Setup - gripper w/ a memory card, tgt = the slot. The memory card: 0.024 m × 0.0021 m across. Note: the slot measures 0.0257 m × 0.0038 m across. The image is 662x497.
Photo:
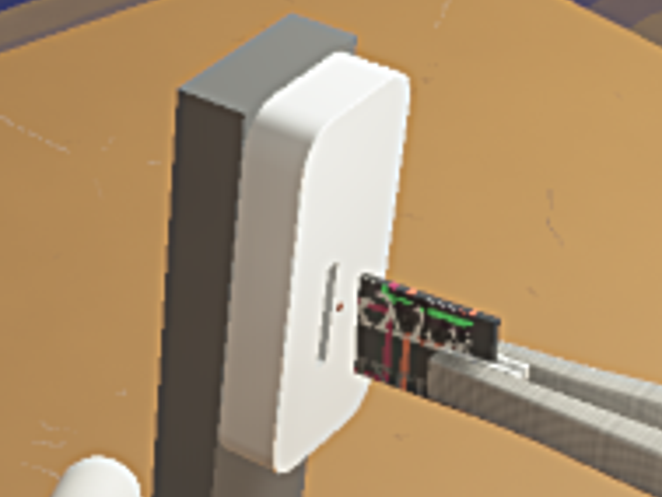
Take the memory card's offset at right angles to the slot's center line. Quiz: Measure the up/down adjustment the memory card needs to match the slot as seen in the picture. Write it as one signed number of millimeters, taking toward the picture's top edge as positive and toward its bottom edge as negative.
-1.3 mm

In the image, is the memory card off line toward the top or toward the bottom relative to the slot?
Toward the top

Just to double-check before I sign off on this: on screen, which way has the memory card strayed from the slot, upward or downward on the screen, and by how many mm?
Upward, 1.3 mm

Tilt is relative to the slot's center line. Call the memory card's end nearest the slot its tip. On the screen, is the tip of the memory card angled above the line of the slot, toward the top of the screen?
No
